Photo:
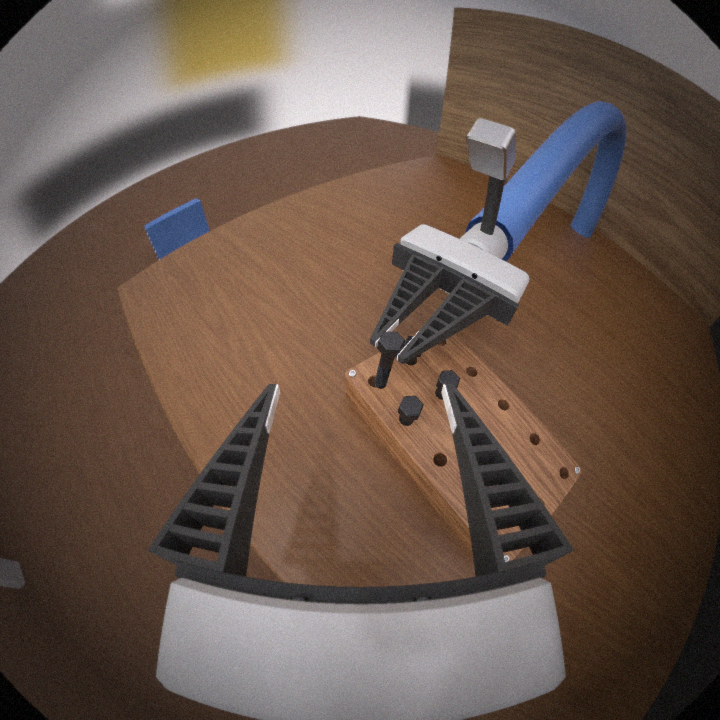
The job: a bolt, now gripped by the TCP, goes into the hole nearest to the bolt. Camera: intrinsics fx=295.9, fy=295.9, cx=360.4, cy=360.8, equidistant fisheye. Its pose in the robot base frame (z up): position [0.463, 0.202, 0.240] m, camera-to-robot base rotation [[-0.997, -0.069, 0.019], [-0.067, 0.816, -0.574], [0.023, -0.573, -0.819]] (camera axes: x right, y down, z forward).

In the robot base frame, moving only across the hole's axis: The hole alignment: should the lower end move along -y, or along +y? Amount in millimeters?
2 mm -y
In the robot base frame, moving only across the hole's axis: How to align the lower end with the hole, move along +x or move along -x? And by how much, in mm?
4 mm +x
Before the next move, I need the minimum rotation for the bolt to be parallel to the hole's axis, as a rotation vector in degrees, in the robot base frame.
[0, 3, 0]
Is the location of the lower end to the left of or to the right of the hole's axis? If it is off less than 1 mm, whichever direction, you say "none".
right
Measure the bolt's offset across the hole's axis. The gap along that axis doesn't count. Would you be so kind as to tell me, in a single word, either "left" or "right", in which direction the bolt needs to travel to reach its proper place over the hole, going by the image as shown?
left
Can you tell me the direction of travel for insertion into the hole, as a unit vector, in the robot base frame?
[0.00, 0.00, -1.00]
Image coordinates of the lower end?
(380, 383)
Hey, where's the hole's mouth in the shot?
(374, 381)
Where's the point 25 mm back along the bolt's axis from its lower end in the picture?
(385, 366)
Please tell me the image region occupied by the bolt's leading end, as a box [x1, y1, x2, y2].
[374, 378, 386, 389]
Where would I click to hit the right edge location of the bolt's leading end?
(386, 384)
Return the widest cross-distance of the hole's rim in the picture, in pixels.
13
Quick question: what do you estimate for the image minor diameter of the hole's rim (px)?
11
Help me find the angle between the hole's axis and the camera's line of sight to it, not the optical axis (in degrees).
31
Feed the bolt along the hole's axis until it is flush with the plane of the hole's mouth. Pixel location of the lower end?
(380, 384)
